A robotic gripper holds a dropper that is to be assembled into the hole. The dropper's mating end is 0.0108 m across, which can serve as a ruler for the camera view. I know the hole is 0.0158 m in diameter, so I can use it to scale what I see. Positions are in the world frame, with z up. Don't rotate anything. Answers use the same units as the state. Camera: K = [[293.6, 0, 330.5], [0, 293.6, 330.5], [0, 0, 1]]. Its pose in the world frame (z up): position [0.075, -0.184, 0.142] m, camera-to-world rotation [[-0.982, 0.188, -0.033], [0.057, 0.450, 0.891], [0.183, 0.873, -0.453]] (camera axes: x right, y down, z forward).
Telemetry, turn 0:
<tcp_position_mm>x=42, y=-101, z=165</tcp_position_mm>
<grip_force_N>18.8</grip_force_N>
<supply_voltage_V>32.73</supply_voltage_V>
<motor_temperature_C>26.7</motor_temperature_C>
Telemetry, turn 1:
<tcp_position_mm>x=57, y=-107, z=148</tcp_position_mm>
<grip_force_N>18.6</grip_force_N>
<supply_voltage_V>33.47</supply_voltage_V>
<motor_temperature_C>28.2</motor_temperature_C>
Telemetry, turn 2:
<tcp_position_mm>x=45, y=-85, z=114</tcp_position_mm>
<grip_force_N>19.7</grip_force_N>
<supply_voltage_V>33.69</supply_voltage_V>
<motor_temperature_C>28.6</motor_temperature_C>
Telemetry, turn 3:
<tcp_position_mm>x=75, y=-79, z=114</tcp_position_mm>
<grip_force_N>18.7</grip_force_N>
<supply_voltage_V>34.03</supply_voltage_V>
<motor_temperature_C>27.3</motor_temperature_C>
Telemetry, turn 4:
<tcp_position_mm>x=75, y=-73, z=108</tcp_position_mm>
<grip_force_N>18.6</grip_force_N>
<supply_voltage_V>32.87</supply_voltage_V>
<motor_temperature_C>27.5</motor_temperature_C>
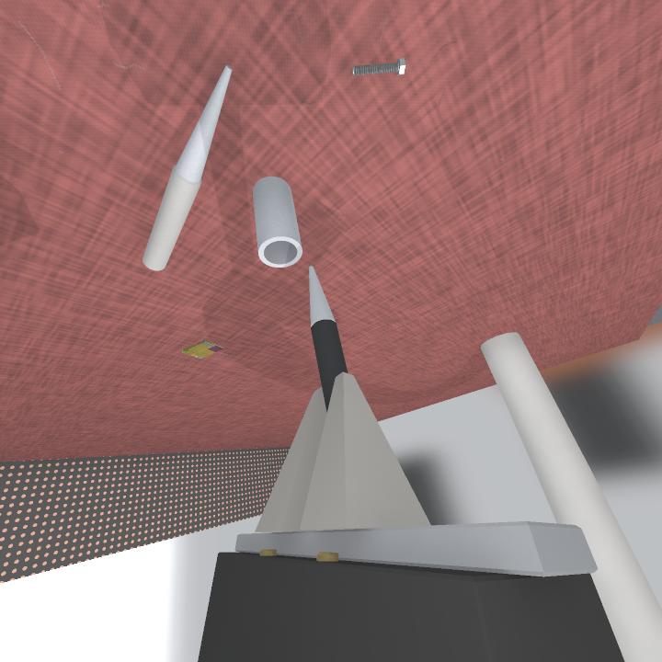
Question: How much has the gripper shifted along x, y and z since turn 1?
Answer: x=18, y=34, z=-40
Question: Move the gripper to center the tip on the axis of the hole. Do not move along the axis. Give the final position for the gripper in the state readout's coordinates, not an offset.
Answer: x=88, y=-76, z=108
